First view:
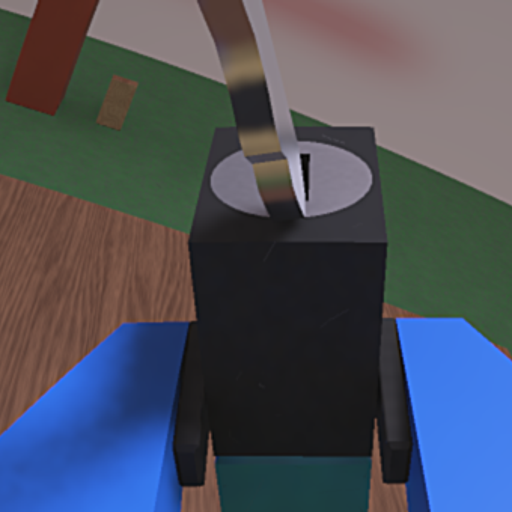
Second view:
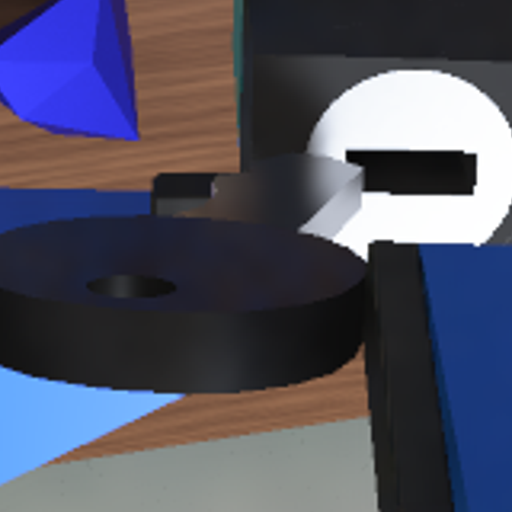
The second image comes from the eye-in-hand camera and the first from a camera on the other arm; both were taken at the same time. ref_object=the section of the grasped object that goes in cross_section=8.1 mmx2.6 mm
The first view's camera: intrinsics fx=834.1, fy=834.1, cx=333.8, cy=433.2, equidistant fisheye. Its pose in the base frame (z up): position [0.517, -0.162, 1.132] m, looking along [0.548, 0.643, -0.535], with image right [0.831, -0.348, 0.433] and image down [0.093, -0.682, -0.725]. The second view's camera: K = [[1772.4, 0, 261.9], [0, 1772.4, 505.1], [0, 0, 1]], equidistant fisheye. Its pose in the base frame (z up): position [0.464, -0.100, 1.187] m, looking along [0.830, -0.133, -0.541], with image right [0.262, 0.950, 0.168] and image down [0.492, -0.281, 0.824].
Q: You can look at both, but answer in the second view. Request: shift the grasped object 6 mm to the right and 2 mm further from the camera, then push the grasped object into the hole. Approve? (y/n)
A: No. Tilt the grasped object's back end 12° to the right and 14° further from the camera, pivoting on its tip. Then make that move, and guide it straight in.

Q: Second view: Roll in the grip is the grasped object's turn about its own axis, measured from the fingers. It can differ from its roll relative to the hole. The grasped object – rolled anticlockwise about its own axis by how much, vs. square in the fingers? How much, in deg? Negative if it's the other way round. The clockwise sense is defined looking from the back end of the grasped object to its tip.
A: -1

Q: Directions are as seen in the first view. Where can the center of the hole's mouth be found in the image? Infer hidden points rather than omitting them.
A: (291, 176)

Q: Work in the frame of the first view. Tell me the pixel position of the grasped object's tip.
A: (289, 209)

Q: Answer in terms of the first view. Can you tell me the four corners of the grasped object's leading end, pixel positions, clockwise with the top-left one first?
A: (273, 200), (305, 196), (305, 218), (272, 222)

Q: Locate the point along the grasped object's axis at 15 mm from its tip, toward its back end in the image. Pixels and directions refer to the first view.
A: (247, 62)

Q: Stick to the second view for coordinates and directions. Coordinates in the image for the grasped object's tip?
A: (308, 174)

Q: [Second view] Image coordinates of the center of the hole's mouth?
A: (411, 172)

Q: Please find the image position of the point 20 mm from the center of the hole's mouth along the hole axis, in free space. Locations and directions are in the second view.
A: (450, 298)

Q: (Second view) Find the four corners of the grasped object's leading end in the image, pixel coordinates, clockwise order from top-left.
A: (291, 152), (328, 155), (326, 195), (289, 191)

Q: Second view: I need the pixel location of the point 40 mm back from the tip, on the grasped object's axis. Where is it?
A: (121, 334)

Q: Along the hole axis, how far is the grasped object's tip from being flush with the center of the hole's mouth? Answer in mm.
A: 1 mm

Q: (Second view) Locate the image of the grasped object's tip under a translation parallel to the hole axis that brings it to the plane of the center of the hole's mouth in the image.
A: (308, 170)

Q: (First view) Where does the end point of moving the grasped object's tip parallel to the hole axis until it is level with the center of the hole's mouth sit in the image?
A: (289, 216)
